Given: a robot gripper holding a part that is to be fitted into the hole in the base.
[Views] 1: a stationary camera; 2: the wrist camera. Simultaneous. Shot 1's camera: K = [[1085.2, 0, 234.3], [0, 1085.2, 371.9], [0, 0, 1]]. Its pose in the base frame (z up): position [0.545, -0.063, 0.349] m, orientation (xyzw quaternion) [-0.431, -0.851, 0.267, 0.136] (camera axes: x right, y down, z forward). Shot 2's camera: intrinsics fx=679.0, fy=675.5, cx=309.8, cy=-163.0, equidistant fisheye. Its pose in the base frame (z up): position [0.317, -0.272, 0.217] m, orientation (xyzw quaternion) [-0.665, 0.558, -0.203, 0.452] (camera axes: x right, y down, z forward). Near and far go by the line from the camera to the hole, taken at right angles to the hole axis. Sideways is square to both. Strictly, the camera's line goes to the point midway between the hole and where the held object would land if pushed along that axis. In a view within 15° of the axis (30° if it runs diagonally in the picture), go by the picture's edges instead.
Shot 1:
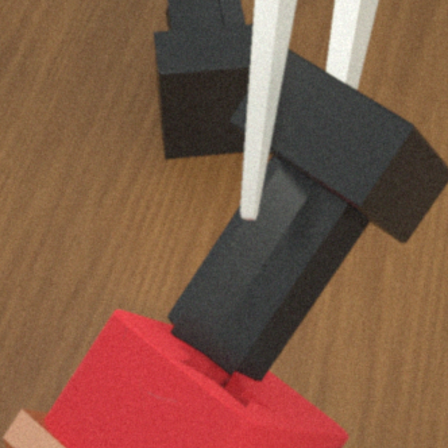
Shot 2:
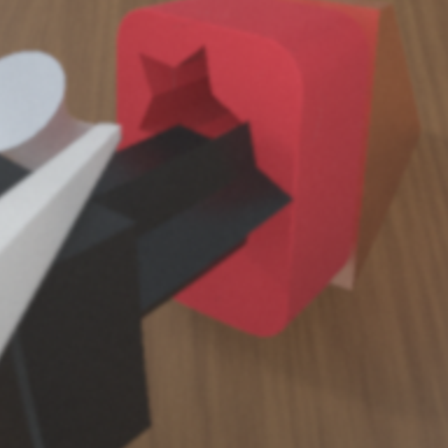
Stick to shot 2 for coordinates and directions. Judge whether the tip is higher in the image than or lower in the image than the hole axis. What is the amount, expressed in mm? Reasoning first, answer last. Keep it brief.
Tip at (229, 177), hole at (183, 107)
Gap along the axis ≈ 1.2 mm
Pushed straight in, it lands at (232, 175)
Its miss has a component of 83.0 px toward the bottom of the picture
Scale that way ≈ 3.74 px/mm
Offset = 83.0 / 3.74 = 22.2 mm
So: 22.2 mm lower

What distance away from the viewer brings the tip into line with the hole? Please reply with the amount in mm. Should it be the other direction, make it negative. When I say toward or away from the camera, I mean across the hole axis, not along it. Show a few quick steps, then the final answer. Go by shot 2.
Shot 2: tip at (229, 177), hole at (183, 107)
Shot 1: tip at (209, 351), hole at (222, 379)
Let g be the gap along the axis, d the offset away from shot 2's camera, and s the offset downward in shot 2
s ≈ 22.2 mm
In shot 2 it looks -2.9 mm out along the axis: 0.68 g + 0.73 d - 0.06 s = -2.9
In shot 1 it looks 4.8 mm out along the axis: 0.98 g + 0.04 d + 0.17 s = 4.8
Solving: g = 1.2 mm, d = -3.2 mm
So: 3.2
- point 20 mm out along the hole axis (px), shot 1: (259, 324)
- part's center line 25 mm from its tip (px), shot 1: (252, 287)
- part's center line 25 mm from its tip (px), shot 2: (168, 213)
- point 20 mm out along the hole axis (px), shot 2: (133, 128)
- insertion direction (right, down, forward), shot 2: [0.47, 0.05, 0.88]
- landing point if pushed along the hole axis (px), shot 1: (207, 354)

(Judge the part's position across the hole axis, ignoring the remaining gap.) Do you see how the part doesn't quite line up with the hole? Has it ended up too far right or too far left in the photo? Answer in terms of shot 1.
It's ended up too far left.

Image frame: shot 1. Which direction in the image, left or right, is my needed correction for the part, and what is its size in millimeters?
Right, 8.2 mm
